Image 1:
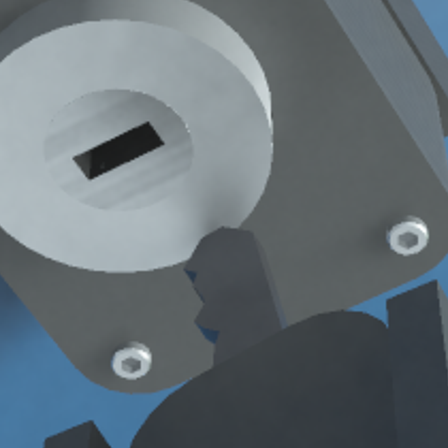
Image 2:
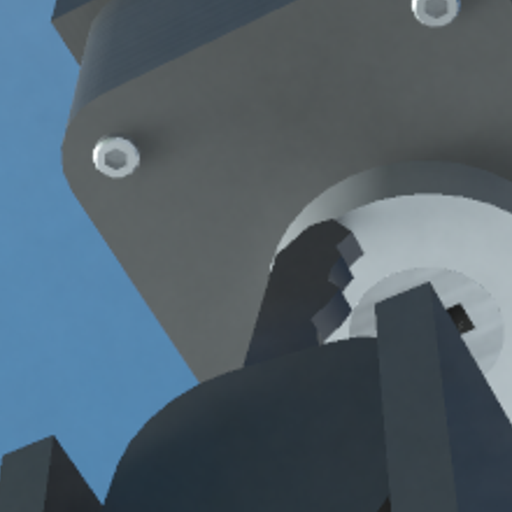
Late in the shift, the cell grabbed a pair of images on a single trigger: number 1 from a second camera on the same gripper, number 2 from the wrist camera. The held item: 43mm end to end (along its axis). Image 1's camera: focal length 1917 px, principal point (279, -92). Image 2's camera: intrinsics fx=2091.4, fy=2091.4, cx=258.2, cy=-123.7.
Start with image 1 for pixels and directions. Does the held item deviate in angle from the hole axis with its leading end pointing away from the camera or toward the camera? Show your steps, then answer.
Leading end at (217, 241)
20 mm back along its center line: (255, 377)
If it were straight, that would be at (218, 393)
The difference has a component of 14.5 px toward the camera
At about 9.19 px/mm, that's 14.5 / 9.19 = 1.6 mm
Its rear end leans asin(1.6 / 20) = 5° that way, so its leading end points away from the camera
Answer: away
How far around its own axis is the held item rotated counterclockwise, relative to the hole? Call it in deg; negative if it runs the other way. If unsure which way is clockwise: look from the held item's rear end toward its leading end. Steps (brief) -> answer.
Across its leading end, its midline runs from (207, 246) to (228, 235)
Matched to the hole, that would run from (207, 247) to (228, 235)
So it's rolled about 2° clockwise
Answer: -2
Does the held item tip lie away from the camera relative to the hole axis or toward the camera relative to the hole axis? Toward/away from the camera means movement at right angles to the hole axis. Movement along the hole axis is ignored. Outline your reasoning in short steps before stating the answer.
Image 1: leading end at (217, 241), hole at (118, 150)
Image 2: leading end at (326, 232), hole at (426, 333)
Let g be the gap along the axis, d the offset away from image 1's camera, and s the offset to the right in image 1
s ≈ 9.2 mm
In image 1 it looks 7.6 mm out along the axis: 0.59 g + 0.81 d - 0.04 s = 7.6
In image 2 it looks -8.7 mm out along the axis: 0.57 g - 0.81 d - 0.12 s = -8.7
Solving: g = 0.3 mm, d = 9.6 mm
Answer: away
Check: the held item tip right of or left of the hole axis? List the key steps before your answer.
Leading end at (217, 241), hole at (118, 150)
Gap along the axis ≈ 0.3 mm
Pushed straight in, it lands at (217, 238)
Its miss has a component of 102.0 px right
Scale that way ≈ 11.05 px/mm
Offset = 102.0 / 11.05 = 9.2 mm
Answer: right
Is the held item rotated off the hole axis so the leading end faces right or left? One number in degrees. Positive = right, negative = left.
-9
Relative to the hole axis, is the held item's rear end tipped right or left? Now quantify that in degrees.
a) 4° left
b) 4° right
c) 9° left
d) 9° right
d
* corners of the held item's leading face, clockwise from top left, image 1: (201, 237), (222, 226), (234, 244), (213, 255)
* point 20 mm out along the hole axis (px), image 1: (107, 298)
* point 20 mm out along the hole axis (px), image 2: (437, 484)
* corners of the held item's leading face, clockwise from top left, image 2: (308, 225), (332, 218), (344, 240), (321, 247)
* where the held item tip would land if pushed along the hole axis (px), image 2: (326, 230)
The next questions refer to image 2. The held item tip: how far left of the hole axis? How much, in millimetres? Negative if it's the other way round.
8.2
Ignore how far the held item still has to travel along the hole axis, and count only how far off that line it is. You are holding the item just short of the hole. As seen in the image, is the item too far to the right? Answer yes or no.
No
